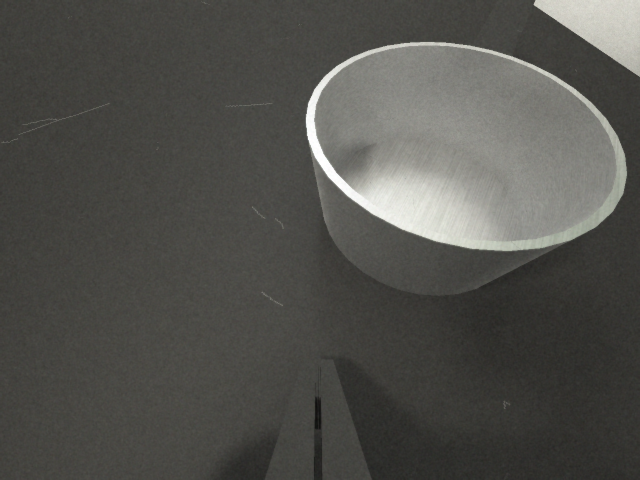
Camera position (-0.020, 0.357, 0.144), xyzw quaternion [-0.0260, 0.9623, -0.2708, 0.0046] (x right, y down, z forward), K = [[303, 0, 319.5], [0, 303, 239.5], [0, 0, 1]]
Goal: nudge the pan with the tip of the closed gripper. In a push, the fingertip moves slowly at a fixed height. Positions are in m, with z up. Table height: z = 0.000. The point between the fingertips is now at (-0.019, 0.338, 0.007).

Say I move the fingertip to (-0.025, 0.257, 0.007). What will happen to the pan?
It slides, and turns clockwise by about 15° (seen from above).

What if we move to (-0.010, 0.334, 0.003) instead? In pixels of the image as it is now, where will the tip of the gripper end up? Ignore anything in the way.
(297, 362)

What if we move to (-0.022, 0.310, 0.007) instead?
(327, 307)

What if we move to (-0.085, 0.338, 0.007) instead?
(477, 380)

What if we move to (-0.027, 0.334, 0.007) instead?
(337, 361)

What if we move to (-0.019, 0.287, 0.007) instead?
(323, 263)
